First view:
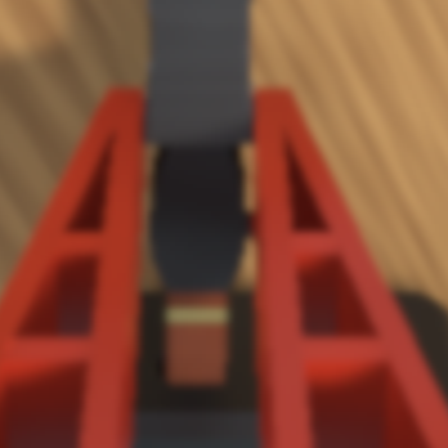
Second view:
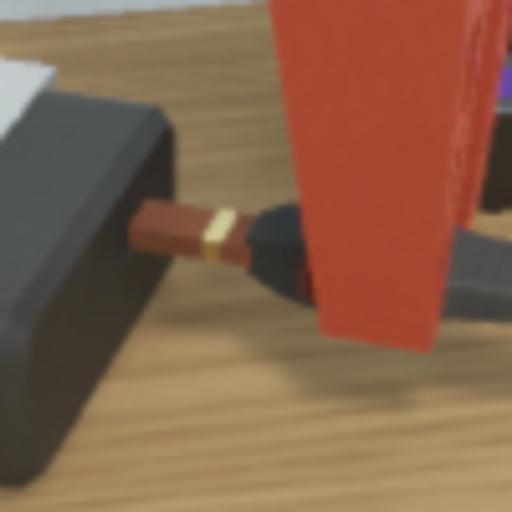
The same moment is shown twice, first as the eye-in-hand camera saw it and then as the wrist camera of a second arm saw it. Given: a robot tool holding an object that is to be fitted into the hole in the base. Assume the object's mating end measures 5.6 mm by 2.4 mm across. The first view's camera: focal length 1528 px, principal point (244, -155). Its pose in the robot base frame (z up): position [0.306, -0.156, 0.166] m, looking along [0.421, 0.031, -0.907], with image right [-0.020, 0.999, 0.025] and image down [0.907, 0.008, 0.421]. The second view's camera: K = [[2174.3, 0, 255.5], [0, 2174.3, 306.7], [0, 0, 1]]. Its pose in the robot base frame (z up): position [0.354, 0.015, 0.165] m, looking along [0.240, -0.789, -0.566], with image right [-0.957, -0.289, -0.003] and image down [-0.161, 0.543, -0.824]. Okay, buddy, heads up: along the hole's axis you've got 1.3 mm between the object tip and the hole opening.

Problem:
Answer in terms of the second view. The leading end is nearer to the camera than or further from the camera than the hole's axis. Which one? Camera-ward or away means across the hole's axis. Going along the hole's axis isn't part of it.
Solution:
nearer

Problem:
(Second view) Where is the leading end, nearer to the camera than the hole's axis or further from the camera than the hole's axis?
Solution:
nearer
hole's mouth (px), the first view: (185, 364)
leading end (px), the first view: (196, 373)
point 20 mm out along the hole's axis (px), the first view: (186, 206)
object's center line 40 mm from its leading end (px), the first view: (199, 30)
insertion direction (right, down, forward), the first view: [-0.02, 0.91, 0.42]
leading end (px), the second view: (138, 223)
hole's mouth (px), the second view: (130, 237)
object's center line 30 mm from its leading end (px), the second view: (434, 270)
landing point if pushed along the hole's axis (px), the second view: (125, 221)
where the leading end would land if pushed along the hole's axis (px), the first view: (196, 383)
